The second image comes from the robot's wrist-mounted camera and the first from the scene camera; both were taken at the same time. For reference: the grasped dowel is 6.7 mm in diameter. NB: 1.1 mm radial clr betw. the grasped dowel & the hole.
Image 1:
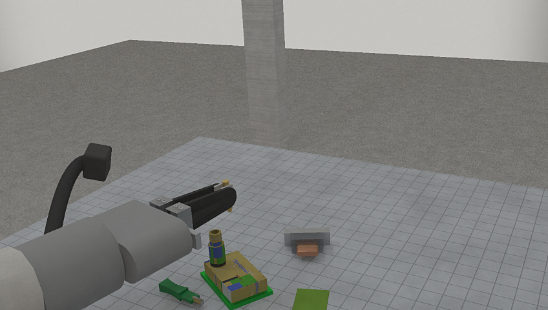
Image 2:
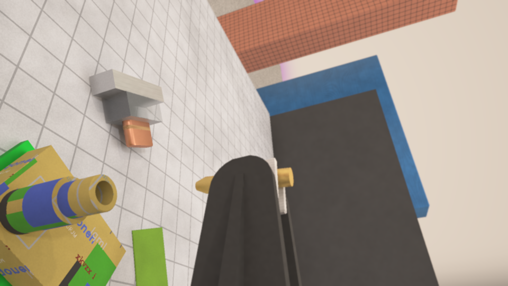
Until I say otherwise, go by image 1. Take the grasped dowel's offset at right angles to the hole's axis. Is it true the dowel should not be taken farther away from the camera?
No

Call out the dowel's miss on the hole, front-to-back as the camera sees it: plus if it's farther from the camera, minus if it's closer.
-7.6 mm

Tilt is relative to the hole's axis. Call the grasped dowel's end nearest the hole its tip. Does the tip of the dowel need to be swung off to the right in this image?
No.

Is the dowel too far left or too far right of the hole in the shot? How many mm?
Right, 18.1 mm

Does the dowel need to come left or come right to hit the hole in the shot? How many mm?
Left, 18.1 mm

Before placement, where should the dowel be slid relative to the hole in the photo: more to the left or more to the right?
It should be slid more to the left.

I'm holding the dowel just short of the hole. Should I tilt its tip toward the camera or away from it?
Toward the camera.

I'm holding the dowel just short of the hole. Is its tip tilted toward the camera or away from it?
Away from the camera.

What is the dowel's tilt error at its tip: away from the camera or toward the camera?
The tip is off by 5° away from the camera.
